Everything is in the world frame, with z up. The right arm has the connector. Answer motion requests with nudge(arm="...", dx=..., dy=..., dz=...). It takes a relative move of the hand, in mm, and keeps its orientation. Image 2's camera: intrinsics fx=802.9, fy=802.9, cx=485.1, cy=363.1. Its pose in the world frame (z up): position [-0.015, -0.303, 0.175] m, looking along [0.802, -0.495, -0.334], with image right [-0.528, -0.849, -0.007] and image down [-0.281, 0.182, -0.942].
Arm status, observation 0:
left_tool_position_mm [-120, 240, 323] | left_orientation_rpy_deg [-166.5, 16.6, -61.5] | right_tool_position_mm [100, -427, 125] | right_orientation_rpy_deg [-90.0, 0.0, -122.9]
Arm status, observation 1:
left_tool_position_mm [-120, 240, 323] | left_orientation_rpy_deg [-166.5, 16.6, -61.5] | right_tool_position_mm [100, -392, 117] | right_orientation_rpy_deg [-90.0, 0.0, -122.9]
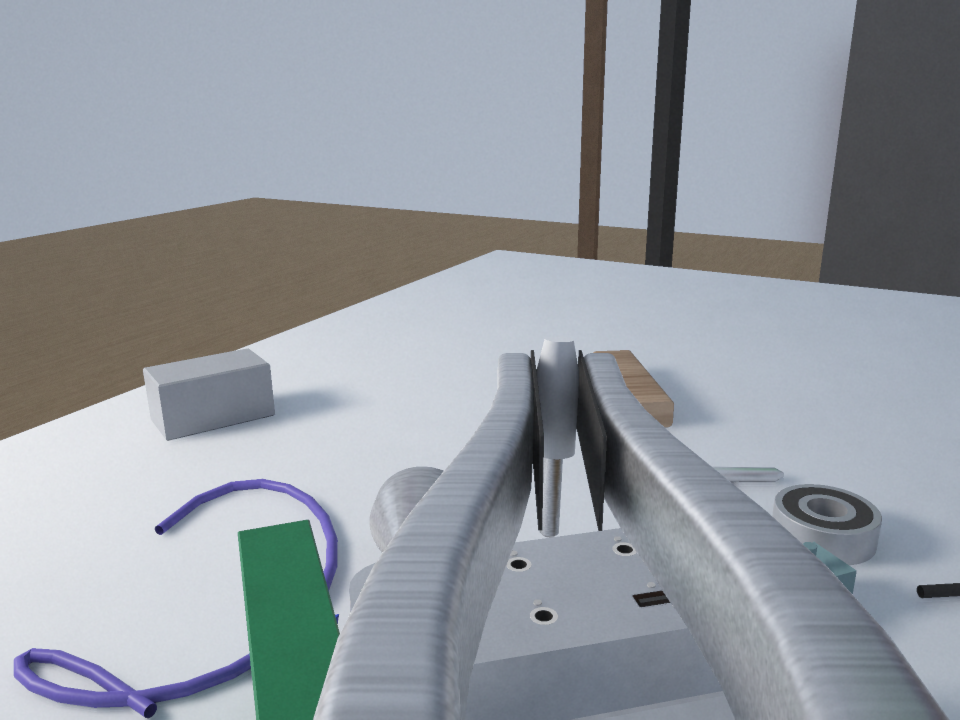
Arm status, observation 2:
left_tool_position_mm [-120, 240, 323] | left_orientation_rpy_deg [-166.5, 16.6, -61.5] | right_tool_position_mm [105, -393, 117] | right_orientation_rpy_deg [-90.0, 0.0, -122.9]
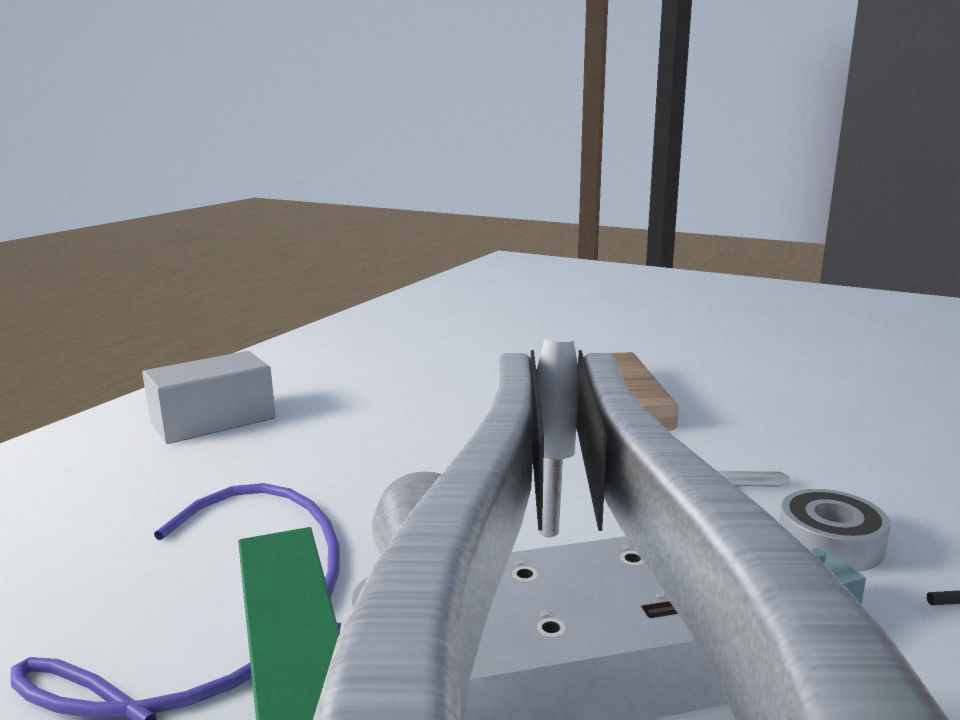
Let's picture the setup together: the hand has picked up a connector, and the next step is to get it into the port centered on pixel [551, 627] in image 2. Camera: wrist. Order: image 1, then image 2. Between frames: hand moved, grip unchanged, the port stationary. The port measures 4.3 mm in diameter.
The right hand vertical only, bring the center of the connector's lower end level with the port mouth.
nudge(arm="right", dx=0, dy=0, dz=-29)
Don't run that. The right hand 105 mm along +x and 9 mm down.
nudge(arm="right", dx=105, dy=0, dz=-9)
